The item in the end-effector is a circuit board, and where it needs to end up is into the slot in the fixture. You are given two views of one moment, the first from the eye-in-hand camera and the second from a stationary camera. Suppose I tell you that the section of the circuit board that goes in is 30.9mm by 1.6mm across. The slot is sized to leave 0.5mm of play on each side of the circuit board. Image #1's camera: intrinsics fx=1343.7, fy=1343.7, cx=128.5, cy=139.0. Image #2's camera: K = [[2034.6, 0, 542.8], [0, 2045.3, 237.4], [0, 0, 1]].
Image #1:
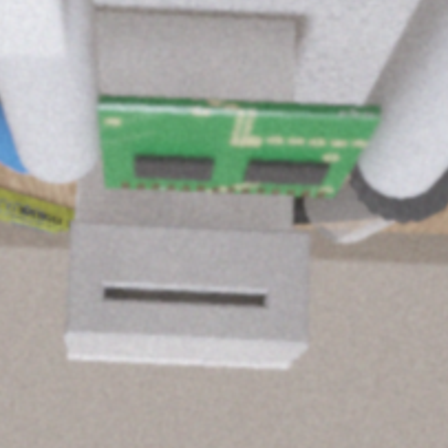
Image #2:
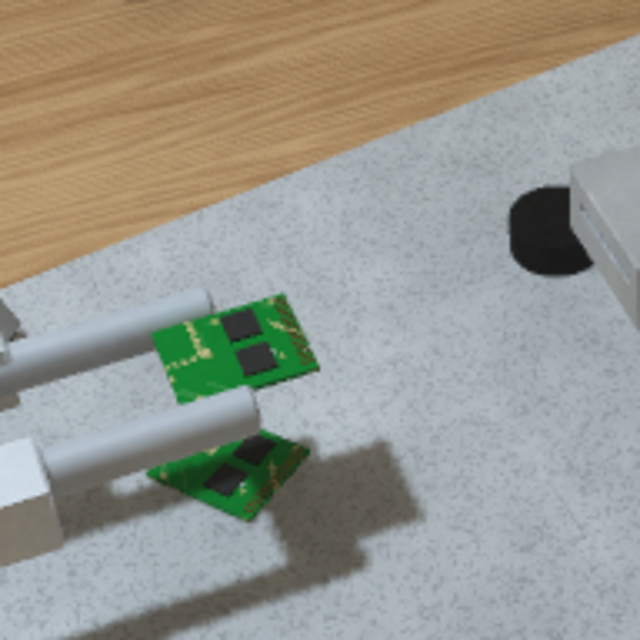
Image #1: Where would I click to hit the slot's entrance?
(184, 295)
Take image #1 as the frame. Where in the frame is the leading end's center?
(219, 187)
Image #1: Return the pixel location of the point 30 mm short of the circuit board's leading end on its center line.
(234, 124)
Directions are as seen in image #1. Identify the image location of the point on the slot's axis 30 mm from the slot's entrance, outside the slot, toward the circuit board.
(193, 269)
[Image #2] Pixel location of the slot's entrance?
(603, 241)
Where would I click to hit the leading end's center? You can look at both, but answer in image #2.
(302, 331)
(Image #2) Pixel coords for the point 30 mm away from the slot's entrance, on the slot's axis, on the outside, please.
(502, 270)
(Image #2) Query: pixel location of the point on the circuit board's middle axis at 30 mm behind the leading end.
(192, 364)
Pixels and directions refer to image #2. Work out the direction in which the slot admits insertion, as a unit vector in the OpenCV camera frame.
[0.93, -0.26, 0.27]
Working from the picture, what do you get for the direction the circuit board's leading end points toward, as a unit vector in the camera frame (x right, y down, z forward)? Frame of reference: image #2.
[0.92, -0.28, 0.28]
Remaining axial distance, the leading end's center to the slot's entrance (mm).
86.8 mm
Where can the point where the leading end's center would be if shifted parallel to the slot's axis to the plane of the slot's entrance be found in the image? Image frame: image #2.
(602, 244)
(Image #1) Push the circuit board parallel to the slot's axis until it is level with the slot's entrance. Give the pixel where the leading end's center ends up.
(186, 289)
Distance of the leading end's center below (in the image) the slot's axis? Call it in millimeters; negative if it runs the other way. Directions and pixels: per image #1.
-1.2
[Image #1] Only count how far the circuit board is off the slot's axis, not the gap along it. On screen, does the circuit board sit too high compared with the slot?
Yes
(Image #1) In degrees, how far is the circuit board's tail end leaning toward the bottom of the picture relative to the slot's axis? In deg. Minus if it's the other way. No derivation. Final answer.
0
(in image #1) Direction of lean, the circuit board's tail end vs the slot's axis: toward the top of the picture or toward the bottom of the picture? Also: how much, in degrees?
0°
